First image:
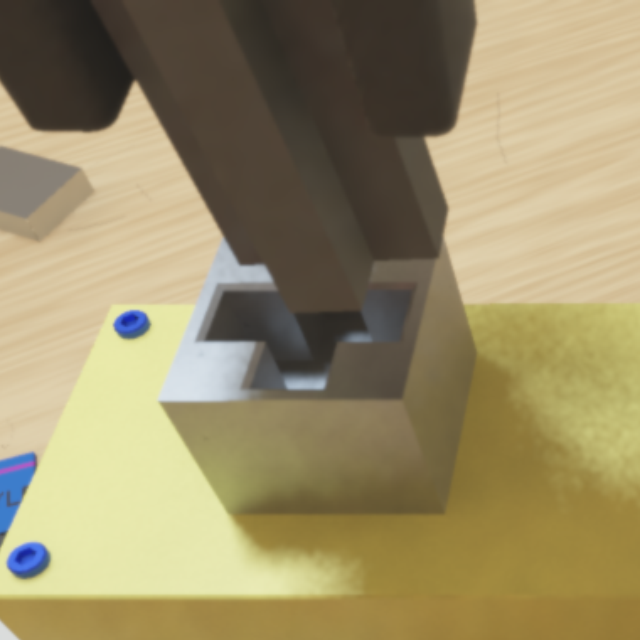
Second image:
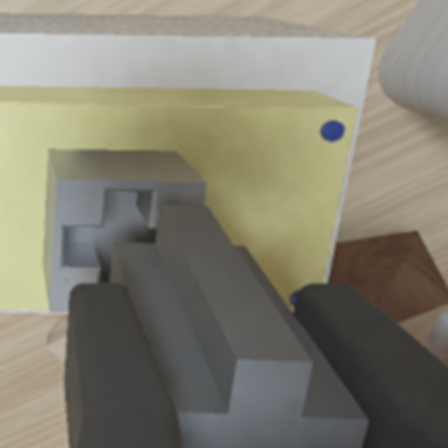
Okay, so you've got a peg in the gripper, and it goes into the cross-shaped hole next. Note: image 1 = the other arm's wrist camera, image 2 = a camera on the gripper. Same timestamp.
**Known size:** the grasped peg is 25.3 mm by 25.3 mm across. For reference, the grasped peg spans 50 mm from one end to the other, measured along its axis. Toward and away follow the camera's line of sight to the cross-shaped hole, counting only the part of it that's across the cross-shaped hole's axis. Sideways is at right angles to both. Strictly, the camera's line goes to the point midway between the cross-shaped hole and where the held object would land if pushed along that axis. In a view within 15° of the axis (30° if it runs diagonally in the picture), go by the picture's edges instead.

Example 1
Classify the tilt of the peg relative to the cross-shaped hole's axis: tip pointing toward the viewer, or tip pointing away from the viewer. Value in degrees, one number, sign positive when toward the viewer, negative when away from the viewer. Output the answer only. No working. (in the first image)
-1
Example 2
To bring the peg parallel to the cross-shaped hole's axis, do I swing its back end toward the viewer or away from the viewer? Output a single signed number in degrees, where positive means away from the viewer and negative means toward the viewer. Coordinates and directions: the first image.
1
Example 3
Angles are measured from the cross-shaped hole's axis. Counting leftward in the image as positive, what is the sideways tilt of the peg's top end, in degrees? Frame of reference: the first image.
3°
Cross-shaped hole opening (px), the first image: (308, 311)
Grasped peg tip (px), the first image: (345, 237)
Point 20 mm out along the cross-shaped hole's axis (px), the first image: (258, 195)
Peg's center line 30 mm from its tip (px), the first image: (255, 35)
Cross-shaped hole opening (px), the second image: (125, 249)
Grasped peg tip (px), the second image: (176, 264)
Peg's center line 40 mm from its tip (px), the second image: (236, 394)
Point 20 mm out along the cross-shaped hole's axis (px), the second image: (144, 292)
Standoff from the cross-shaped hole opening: 11.4 mm
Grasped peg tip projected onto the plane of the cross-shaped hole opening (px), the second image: (162, 241)
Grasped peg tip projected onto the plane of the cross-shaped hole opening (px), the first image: (369, 300)
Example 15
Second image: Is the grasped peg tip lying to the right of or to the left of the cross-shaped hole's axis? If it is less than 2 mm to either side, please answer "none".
Right
